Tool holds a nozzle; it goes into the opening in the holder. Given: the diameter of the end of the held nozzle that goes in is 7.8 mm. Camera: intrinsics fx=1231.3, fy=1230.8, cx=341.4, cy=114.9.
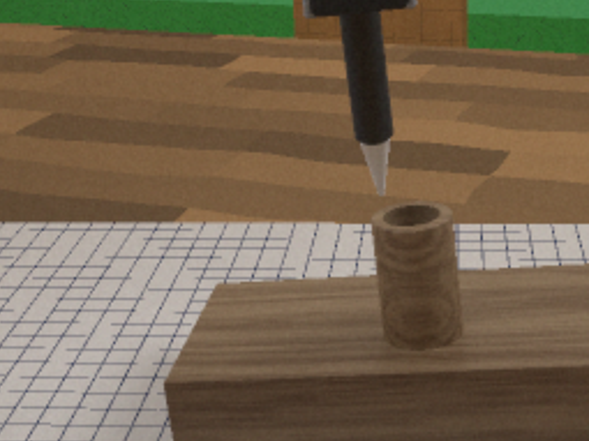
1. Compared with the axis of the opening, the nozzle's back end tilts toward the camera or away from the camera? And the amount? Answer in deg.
13 deg toward
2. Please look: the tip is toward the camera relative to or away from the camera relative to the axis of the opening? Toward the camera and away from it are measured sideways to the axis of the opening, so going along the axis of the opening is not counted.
Toward
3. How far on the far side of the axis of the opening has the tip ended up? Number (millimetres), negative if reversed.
-11.5
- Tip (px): (381, 194)
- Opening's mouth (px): (411, 215)
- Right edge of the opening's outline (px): (440, 212)
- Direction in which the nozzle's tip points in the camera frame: [0.12, 0.87, 0.48]
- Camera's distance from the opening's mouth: 32.8 cm
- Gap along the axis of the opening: 10.9 mm
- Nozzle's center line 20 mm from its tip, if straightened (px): (373, 118)
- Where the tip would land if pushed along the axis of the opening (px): (385, 234)
